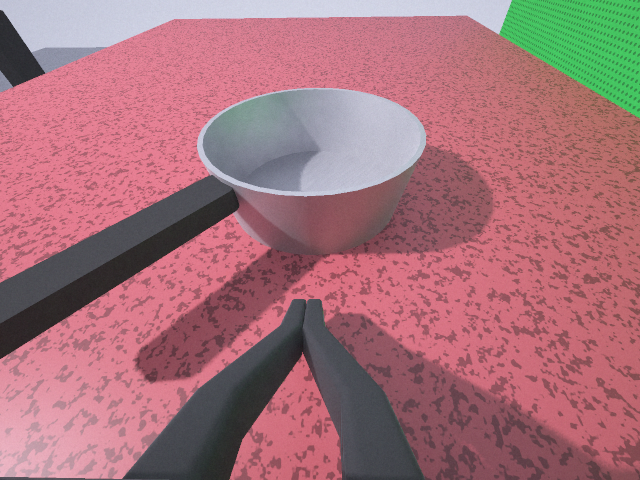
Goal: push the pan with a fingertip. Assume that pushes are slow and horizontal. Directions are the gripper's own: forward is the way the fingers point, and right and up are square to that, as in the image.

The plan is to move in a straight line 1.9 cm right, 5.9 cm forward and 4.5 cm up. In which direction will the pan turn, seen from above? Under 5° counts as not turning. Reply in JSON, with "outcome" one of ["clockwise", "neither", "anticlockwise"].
{"outcome": "anticlockwise"}

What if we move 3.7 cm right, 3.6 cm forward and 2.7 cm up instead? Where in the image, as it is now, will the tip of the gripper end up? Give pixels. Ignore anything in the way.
[369, 247]

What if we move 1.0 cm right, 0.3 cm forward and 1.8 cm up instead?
[326, 277]

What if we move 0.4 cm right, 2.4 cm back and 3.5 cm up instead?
[310, 259]

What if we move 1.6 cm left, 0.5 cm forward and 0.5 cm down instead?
[278, 318]
